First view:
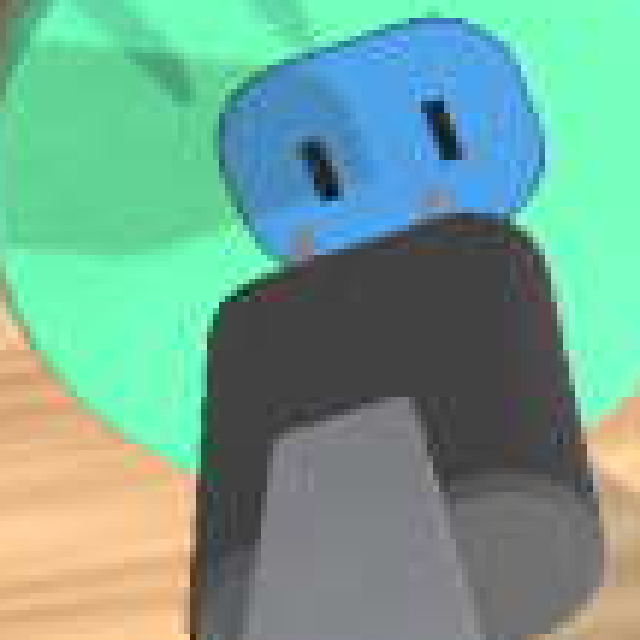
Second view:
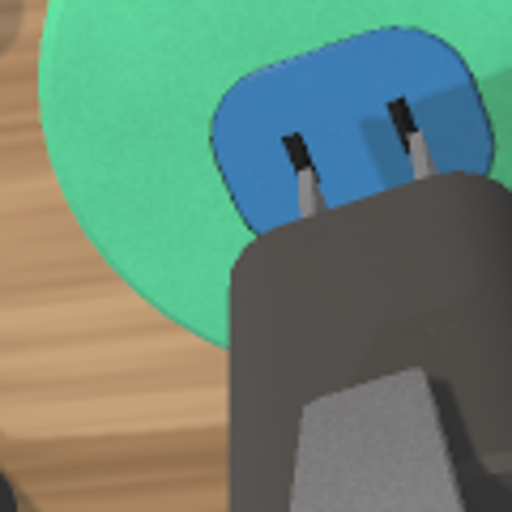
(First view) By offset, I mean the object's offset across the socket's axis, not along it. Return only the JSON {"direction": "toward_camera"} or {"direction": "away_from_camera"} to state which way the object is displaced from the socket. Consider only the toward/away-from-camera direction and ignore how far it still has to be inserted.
{"direction": "away_from_camera"}

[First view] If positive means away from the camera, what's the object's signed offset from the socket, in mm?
+2.4 mm

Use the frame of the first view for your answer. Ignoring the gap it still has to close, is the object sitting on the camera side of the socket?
No

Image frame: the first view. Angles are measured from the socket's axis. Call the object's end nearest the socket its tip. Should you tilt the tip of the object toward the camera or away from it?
toward

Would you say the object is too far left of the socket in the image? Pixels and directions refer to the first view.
Yes

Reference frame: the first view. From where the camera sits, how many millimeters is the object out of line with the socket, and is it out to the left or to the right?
1.6 mm, to the left
